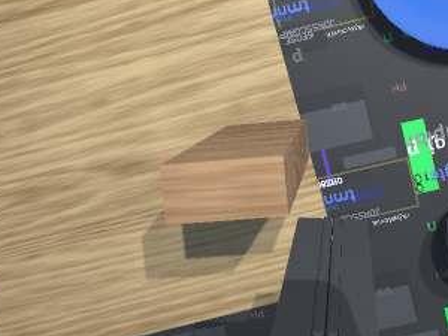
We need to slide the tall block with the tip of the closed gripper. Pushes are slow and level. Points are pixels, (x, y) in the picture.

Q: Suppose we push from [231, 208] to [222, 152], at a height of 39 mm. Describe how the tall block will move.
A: It slides, and turns clockwise by about 40° (seen from above).
